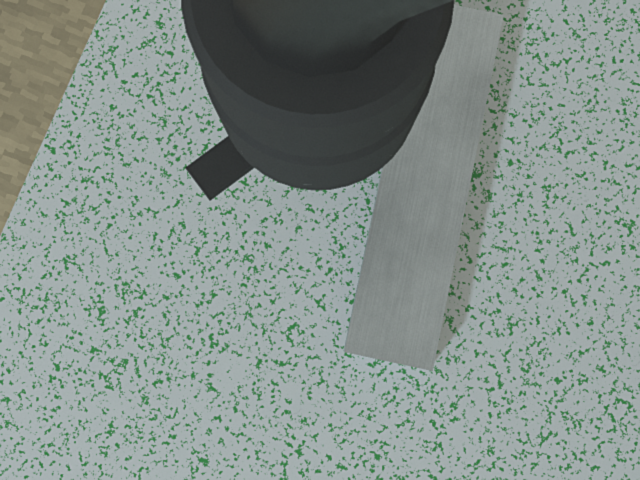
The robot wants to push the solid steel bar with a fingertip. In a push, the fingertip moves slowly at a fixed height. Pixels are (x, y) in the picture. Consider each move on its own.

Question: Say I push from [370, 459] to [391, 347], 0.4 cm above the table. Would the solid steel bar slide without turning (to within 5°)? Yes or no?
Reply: Yes

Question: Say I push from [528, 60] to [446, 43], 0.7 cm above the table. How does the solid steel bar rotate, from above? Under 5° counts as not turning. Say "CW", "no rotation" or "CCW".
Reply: CCW

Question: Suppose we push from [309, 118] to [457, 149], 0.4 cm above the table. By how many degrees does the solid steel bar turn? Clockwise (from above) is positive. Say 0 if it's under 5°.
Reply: 26

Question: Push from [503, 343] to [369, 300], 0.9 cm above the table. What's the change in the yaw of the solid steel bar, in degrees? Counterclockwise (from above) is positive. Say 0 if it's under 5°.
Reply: -22

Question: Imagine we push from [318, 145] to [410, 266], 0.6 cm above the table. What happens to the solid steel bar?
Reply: It slides, and turns counterclockwise by about 20° (seen from above).

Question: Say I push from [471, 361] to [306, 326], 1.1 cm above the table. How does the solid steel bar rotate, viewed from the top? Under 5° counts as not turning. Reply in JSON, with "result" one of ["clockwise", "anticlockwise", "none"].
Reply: {"result": "clockwise"}
